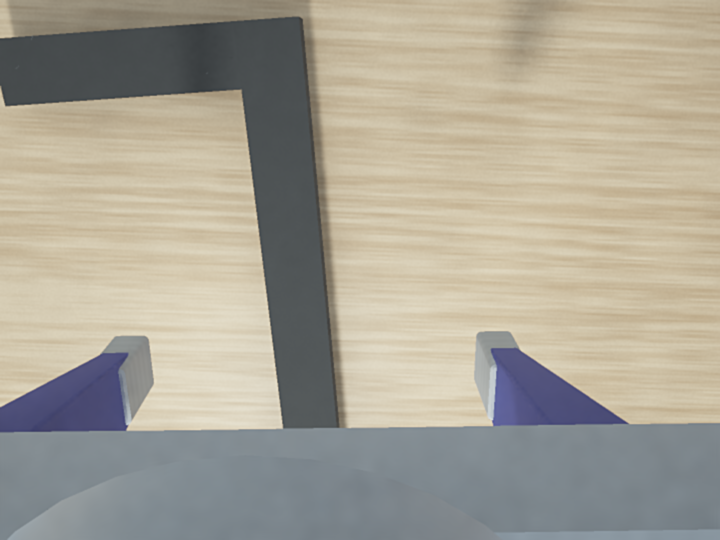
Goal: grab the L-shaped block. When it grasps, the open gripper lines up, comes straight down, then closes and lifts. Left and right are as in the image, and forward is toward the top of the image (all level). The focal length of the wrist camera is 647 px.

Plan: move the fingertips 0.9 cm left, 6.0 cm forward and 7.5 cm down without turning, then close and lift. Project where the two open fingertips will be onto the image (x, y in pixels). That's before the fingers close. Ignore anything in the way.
(175, 78) and (415, 75)

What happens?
A finger hits the L-shaped block on the way in.

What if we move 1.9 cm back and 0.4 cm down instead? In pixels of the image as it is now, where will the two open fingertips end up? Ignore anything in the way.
(165, 423) and (467, 419)

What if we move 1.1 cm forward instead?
(147, 318) and (477, 314)

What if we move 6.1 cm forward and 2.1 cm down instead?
(151, 81) and (473, 78)
